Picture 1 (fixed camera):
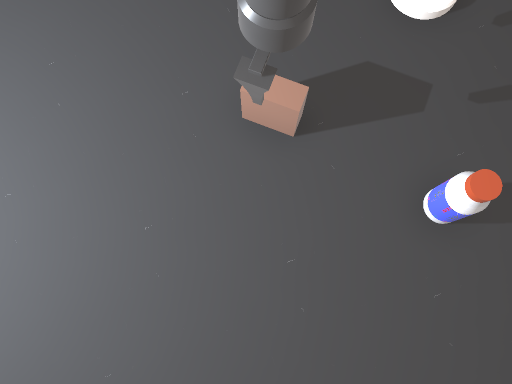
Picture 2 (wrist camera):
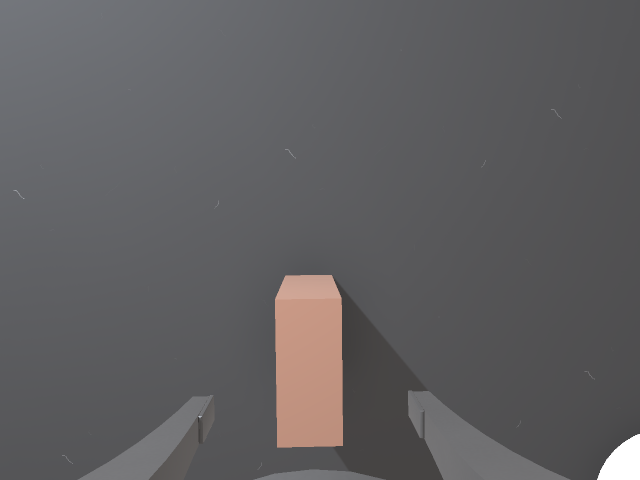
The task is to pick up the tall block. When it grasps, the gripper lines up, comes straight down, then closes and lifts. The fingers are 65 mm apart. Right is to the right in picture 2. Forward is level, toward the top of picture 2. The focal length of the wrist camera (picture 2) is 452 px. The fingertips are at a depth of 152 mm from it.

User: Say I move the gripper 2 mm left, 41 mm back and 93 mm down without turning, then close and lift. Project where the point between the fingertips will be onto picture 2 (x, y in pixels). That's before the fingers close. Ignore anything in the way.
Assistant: (307, 409)

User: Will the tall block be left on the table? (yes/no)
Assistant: no

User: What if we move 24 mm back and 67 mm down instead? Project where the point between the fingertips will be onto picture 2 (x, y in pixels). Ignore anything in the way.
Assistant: (311, 398)

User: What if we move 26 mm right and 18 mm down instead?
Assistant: (380, 385)

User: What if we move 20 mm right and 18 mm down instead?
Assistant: (365, 384)
